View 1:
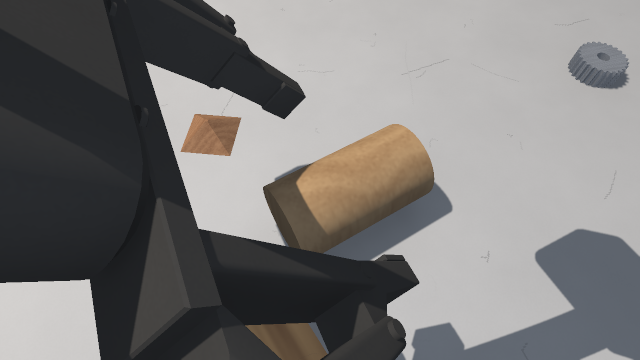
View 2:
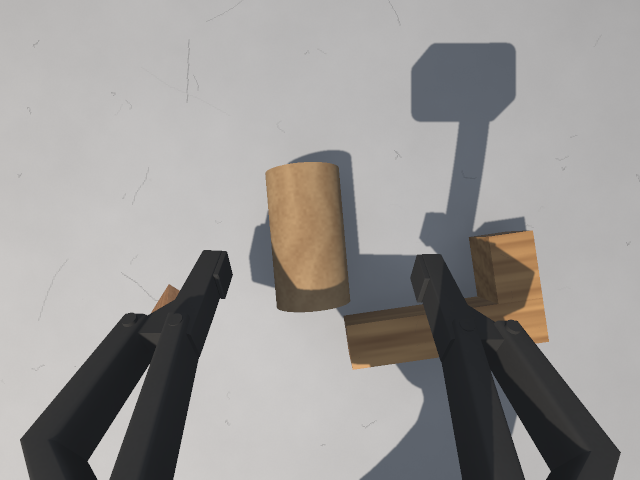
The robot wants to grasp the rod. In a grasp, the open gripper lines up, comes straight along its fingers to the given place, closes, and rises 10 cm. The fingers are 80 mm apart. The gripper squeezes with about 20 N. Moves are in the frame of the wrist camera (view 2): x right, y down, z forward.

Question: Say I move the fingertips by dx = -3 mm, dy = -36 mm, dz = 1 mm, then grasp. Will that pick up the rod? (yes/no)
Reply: no

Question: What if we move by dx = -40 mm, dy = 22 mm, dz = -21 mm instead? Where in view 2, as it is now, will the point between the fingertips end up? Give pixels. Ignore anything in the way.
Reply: (214, 329)

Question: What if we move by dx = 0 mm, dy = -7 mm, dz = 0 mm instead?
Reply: (321, 248)

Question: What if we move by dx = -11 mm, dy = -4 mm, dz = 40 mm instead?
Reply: (302, 251)
